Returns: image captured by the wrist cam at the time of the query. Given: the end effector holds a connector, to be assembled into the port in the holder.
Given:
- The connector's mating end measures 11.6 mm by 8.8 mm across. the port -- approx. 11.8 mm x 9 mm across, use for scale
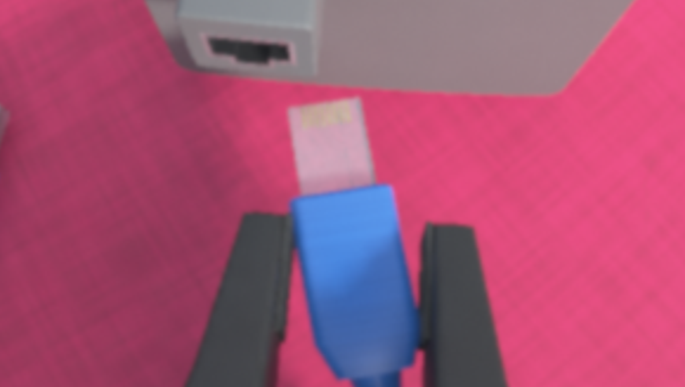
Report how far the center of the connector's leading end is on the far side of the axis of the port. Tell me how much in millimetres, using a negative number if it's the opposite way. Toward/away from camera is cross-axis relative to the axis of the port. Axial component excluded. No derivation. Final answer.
+17.6

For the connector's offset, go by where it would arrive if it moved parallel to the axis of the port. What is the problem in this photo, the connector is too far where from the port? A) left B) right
B

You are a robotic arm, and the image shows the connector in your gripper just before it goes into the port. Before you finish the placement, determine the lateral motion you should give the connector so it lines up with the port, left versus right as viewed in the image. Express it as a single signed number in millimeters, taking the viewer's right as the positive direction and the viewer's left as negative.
-12.3 mm
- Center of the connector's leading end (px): [323, 107]
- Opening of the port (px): [249, 49]
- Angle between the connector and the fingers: 19.2 deg
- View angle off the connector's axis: 74.0 deg
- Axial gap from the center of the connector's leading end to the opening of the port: 1.6 mm
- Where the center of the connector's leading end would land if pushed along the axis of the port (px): [324, 98]
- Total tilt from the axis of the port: 13.8 deg
